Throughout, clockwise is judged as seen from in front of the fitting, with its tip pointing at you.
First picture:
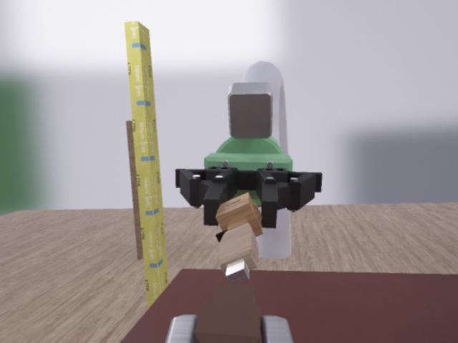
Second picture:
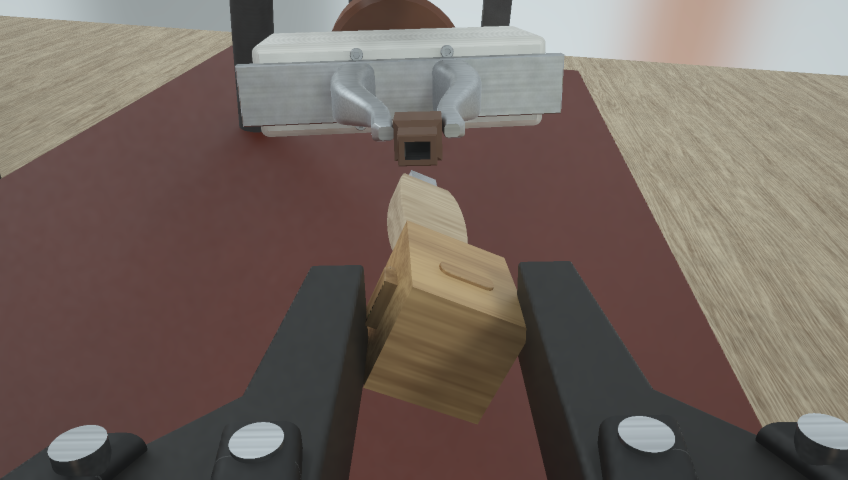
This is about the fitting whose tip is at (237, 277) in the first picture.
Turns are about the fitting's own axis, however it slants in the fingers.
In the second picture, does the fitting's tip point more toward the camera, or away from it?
away

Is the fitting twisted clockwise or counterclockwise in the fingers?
counterclockwise
